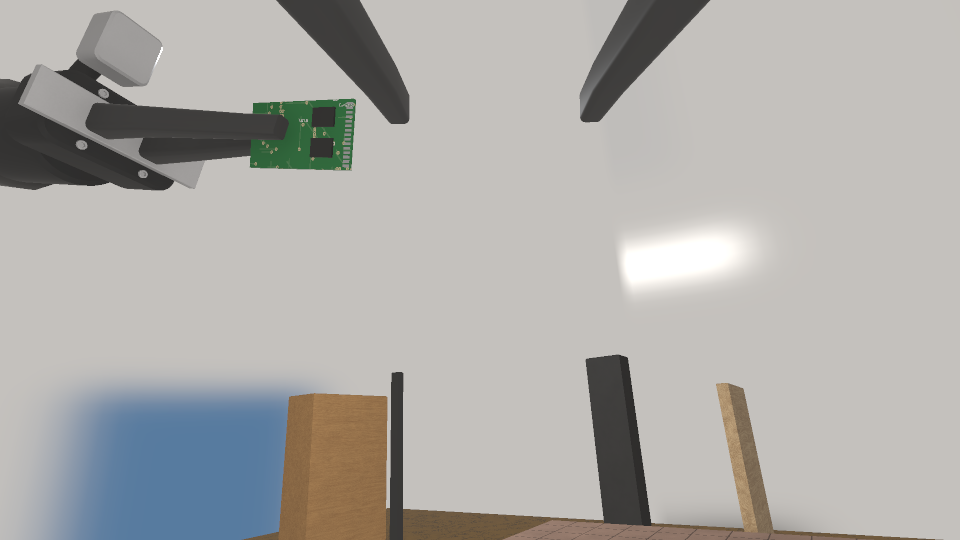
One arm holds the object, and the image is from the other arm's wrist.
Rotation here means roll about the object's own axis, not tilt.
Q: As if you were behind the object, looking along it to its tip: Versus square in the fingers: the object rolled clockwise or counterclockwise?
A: clockwise
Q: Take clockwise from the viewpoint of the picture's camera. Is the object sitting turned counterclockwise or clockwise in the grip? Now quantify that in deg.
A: counterclockwise, 18°
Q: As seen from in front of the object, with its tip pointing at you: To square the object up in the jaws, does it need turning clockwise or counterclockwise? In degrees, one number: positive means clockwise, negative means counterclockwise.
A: 18
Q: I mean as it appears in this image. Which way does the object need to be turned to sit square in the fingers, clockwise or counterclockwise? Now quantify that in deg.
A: clockwise, 18°
